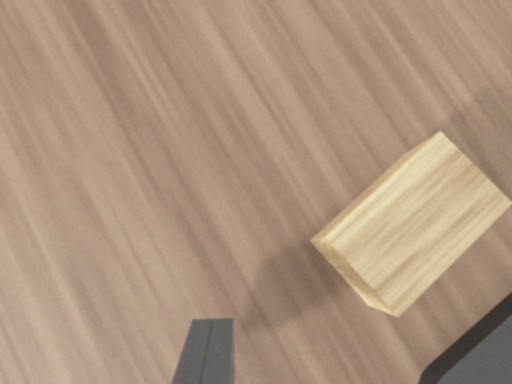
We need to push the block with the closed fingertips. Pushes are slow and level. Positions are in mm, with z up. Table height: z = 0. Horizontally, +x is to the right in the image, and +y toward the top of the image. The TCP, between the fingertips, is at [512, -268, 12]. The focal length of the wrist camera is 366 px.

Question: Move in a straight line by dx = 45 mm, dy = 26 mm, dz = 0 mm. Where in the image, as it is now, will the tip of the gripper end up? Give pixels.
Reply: [365, 253]

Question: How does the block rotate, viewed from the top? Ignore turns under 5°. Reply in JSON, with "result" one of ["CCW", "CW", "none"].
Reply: {"result": "none"}
